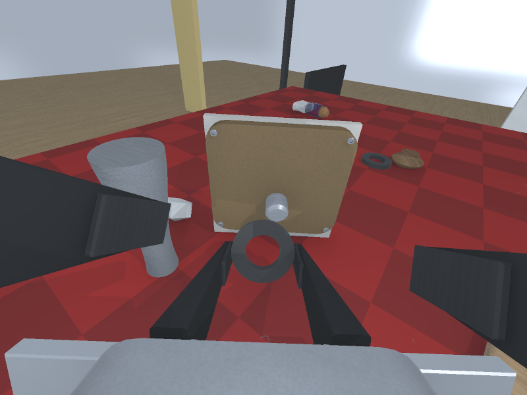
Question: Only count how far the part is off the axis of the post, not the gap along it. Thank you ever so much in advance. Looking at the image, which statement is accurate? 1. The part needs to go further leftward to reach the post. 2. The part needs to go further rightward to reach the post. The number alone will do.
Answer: 2
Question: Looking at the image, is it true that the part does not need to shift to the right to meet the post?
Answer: No
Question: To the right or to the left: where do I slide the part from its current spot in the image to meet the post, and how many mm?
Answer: To the right, 9 mm
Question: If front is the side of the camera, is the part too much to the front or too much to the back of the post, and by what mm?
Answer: Too much to the back, 11 mm.
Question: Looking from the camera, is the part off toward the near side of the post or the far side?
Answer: Far side
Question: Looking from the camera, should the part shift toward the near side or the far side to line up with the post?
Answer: Near side
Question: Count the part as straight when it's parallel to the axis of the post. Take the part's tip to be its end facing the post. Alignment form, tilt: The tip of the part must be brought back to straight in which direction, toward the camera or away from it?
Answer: The tip must be brought back 30° toward the camera.
